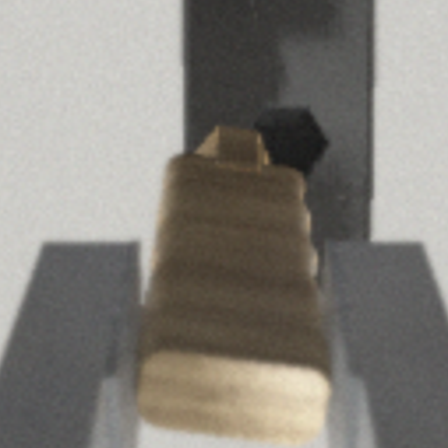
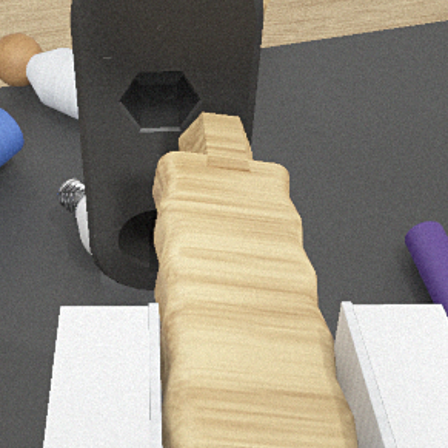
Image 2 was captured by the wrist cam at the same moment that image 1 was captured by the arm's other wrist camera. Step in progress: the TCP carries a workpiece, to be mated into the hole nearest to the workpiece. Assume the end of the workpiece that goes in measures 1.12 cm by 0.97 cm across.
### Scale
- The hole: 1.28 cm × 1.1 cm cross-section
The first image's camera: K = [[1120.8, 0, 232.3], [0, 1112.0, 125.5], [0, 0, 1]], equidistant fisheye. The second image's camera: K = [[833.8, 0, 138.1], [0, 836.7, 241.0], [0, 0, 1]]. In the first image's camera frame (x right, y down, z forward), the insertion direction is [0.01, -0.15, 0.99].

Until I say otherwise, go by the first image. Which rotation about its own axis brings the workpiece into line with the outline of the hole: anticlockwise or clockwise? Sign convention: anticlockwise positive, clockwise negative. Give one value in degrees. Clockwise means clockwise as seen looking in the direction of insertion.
9
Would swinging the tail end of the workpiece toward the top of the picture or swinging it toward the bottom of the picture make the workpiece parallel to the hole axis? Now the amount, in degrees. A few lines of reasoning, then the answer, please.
Tip at [232, 158]
50 mm back along its center line: [232, 331]
If it were straight, that would be at [229, 249]
The difference has a component of 83.7 px toward the bottom of the picture
At about 9.45 px/mm, that's 83.7 / 9.45 = 8.9 mm
Its tail end leans asin(8.9 / 50) = 10° that way, so its tip points toward the top of the picture
Answer: Up, 10°
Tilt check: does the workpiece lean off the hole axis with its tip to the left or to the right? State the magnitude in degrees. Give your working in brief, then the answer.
Tip at [232, 158]
50 mm back along its center line: [232, 331]
If it were straight, that would be at [229, 249]
The difference has a component of 3.4 px to the right
At about 10.01 px/mm, that's 3.4 / 10.01 = 0.3 mm
Its tail end leans asin(0.3 / 50) = 0° that way
Answer: 0°
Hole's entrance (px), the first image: [286, 142]
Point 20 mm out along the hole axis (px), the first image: [292, 166]
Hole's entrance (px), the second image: [160, 102]
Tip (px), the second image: [214, 141]
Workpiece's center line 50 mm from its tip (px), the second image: [247, 377]
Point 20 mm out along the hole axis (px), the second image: [163, 186]
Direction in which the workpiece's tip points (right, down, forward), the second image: [0.00, -0.59, 0.81]
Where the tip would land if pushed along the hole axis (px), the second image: [209, 98]
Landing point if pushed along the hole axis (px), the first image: [233, 146]
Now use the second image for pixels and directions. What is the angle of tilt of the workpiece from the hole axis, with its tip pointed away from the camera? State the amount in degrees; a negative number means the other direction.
10
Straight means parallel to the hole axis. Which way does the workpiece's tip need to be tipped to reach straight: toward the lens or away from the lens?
Toward the lens, by 10°.
